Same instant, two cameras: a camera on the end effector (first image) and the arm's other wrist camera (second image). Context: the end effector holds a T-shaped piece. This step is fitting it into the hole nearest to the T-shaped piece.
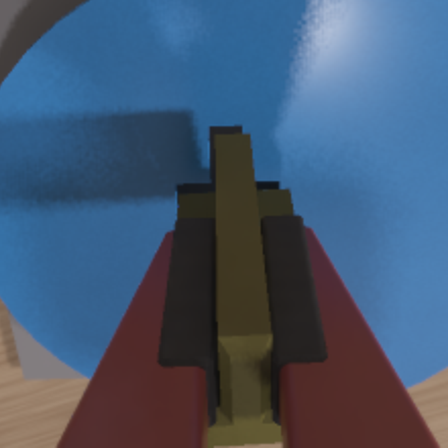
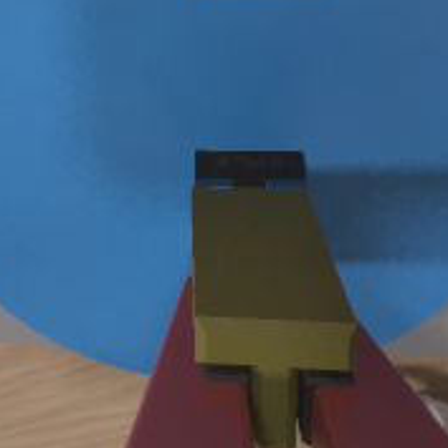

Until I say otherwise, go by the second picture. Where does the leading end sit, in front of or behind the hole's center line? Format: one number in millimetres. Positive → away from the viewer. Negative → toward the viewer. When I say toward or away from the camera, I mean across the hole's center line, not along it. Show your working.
The second picture: leading end at [246, 233], hole at [250, 199]
The first picture: leading end at [233, 173], hole at [226, 171]
Let g be the gap along the axis, d the offset away from the second picture's camera, and s the offset to the right in the second picture
s ≈ -1.9 mm
In the second picture it looks 5.2 mm out along the axis: 0.57 g + 0.82 d + 0.01 s = 5.2
In the first picture it looks 0.3 mm out along the axis: 0.65 g - 0.74 d + 0.18 s = 0.3
Solving: g = 4.6 mm, d = 3.2 mm
So: +3.2

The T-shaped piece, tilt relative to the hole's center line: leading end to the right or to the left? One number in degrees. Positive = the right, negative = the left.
+1

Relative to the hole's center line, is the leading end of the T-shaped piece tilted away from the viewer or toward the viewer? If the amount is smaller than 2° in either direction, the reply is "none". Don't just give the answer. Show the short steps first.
If it were straight, the T-shaped piece would be seen about 37° from end-on
It's seen about 33° from end-on
Its tail end leans 37 - 33 = 4° toward the viewer, so its leading end points away from the viewer
So: away

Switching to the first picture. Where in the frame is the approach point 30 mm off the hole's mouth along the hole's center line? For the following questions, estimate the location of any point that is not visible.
[226, 350]

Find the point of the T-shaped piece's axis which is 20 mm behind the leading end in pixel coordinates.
[240, 292]

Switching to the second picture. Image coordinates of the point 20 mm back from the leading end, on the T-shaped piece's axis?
[261, 321]

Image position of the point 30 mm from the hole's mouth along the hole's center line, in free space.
[284, 340]

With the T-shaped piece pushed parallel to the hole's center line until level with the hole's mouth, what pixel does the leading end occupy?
[242, 216]

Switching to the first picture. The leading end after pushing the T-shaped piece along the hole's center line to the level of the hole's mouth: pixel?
[233, 154]

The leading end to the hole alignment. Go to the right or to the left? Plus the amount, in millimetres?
left, 1.2 mm

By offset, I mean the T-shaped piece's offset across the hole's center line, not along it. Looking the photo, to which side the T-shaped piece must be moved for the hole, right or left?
Left
